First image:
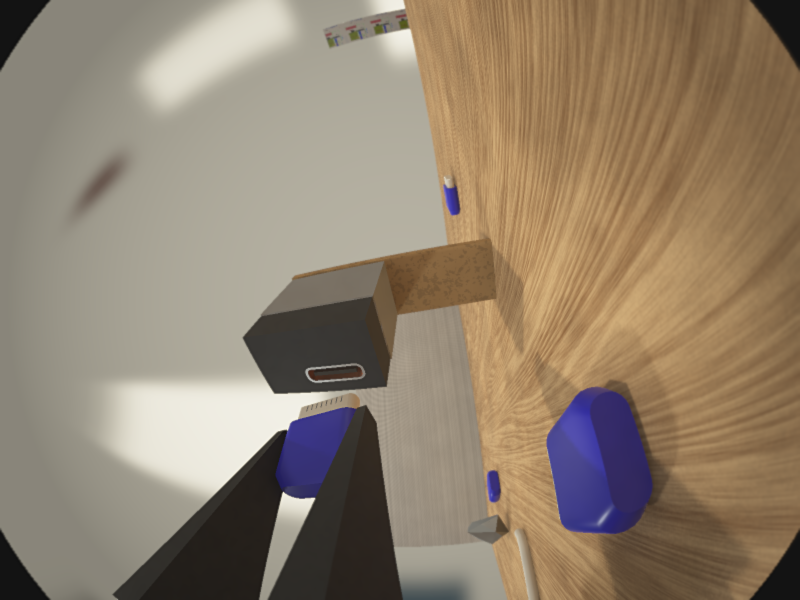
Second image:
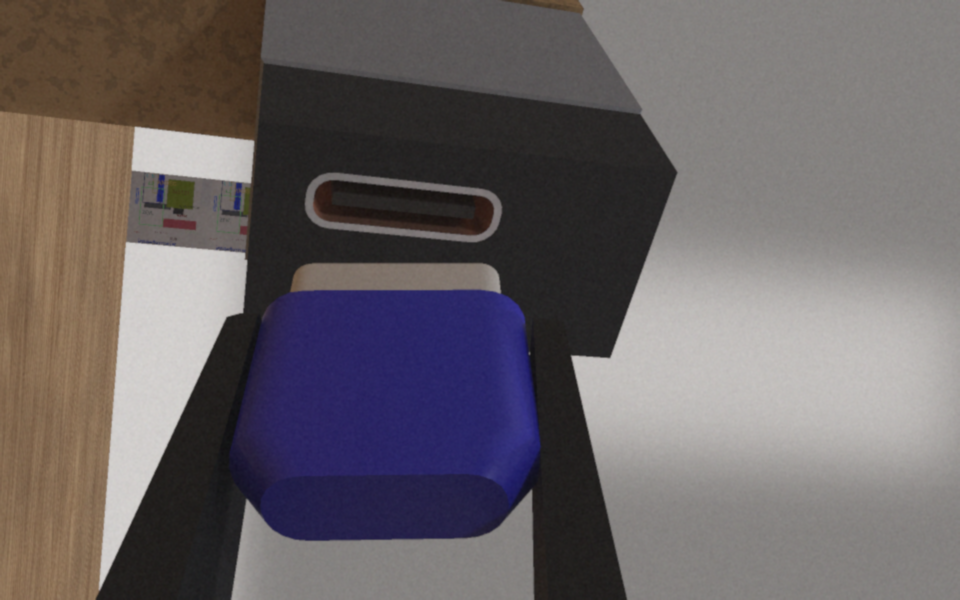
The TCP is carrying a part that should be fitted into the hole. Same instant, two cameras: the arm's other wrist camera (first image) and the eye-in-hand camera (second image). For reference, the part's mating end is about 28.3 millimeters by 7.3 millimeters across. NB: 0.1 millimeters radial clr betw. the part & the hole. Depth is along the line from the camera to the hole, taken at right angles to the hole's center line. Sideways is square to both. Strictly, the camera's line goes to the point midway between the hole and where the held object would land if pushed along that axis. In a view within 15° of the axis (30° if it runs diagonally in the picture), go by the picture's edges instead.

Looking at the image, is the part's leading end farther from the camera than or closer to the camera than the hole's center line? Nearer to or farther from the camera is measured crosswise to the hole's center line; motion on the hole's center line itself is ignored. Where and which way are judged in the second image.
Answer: closer
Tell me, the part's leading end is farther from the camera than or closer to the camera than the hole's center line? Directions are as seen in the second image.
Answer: closer
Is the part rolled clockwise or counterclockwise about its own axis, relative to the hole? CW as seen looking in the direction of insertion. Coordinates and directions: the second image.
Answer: counterclockwise
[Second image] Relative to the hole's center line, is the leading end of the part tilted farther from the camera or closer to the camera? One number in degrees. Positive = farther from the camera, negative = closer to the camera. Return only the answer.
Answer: 2
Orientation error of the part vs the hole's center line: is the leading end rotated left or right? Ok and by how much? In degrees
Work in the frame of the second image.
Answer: right, 6°
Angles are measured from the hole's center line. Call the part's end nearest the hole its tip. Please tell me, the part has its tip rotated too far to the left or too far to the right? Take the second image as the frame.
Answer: Too far to the right.
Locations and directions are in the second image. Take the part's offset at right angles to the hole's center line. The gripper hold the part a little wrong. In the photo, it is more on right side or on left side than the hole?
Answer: Left side
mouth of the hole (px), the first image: (334, 373)
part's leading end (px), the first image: (329, 405)
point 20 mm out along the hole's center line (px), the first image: (323, 403)
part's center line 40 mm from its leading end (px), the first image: (314, 488)
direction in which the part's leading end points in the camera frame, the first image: [-0.05, -0.43, 0.90]
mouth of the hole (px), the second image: (405, 208)
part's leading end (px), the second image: (397, 284)
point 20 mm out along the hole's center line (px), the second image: (417, 281)
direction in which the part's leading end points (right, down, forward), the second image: [-0.04, -0.58, 0.82]
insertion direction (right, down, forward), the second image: [-0.15, -0.59, 0.80]
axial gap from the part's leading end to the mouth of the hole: 21.3 mm
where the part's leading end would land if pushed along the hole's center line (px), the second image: (386, 206)
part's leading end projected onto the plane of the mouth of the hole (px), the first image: (340, 373)
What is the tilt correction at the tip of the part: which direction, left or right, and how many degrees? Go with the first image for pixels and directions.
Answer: Right, 5°
